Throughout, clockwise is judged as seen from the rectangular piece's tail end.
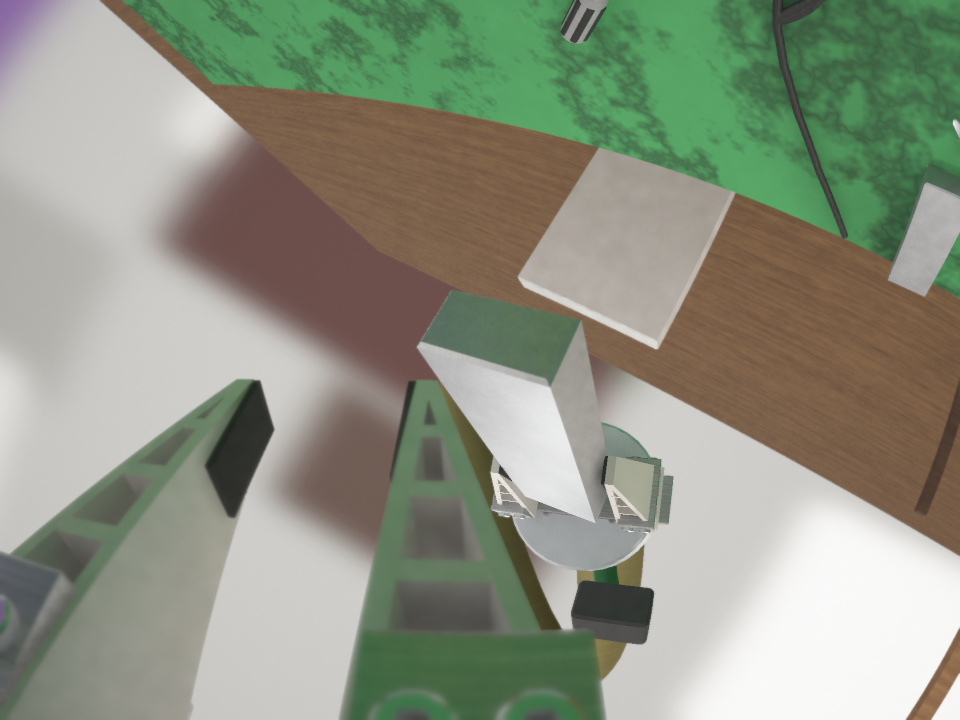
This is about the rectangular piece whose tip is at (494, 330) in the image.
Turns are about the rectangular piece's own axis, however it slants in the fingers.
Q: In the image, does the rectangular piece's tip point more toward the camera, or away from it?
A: toward

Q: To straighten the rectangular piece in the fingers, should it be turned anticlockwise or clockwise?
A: clockwise
